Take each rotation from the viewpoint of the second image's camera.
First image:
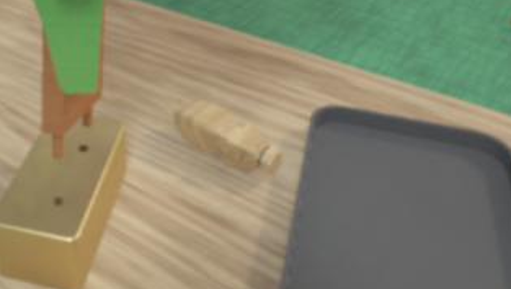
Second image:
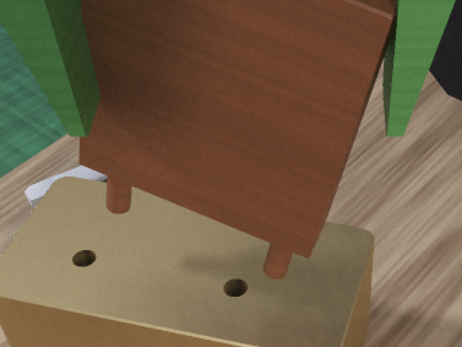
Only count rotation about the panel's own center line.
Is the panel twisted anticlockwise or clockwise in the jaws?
Clockwise
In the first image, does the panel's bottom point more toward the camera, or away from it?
Away
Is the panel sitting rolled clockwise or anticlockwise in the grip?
Clockwise
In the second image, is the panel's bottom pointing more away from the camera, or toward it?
Away
